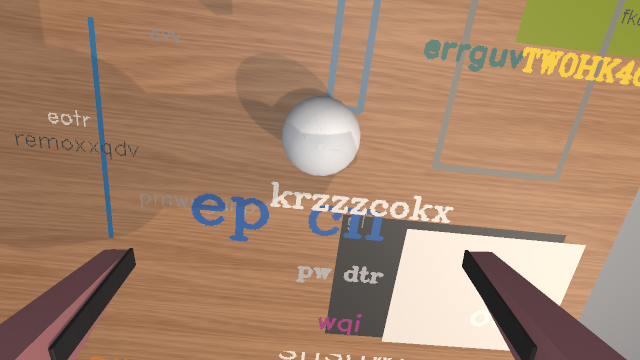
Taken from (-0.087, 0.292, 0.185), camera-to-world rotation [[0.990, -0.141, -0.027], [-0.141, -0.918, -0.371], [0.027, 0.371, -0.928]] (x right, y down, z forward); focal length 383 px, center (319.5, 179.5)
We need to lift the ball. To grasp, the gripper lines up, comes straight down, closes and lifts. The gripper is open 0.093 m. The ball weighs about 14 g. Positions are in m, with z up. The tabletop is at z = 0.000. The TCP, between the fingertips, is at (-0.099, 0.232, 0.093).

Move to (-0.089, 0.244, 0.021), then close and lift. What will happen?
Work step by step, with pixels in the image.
Open fingertips: (216, 141) and (424, 144)
Their height above the table: 0.021 m
Way in: clear.
The fingers overlap it by 0.015 m from their tips.
Width at the pads: 0.033 m
Once gripped, the pads press on it about 10° from head-on.
Weight: about 14 g
Center of mass: (320, 136), 0.002 m horizontally from the middle of where it's gripped
The pads can hold that.
Answer: It's held firmly, and lifts cleanly.
